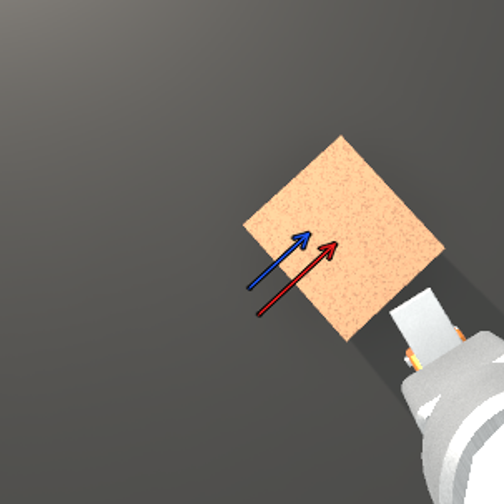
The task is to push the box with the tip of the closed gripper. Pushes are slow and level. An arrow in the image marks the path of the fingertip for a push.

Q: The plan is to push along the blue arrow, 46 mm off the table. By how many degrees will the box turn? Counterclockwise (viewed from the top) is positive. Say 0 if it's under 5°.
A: -11
